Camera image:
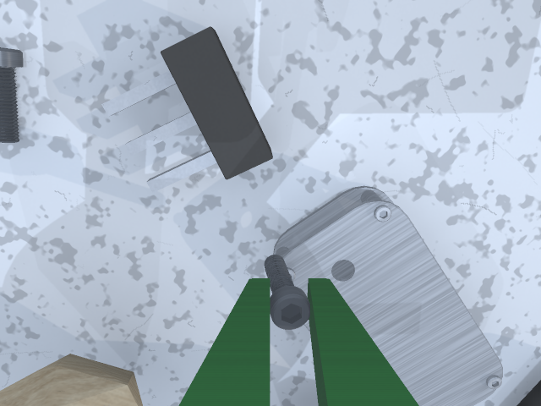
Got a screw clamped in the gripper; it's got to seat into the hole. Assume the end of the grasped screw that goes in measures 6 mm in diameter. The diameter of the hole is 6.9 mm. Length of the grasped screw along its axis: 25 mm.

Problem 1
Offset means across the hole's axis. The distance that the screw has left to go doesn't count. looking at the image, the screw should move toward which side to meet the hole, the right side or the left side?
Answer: the right side
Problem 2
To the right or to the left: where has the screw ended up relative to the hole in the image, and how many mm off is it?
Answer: To the left, 18.3 mm
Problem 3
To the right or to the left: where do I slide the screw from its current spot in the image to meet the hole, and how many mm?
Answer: To the right, 18.3 mm
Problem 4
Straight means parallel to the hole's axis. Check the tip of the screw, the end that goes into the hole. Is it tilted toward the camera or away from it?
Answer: Toward the camera
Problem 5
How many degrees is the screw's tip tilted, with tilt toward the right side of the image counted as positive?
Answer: -5°
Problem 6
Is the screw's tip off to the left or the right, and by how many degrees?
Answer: The left, 5°
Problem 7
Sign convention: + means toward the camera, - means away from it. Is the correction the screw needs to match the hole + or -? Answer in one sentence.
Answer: The correction is -.
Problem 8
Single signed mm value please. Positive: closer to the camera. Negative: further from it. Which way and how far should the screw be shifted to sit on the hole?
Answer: -9.6
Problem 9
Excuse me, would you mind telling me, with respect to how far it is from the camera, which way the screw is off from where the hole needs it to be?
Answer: Too near the camera
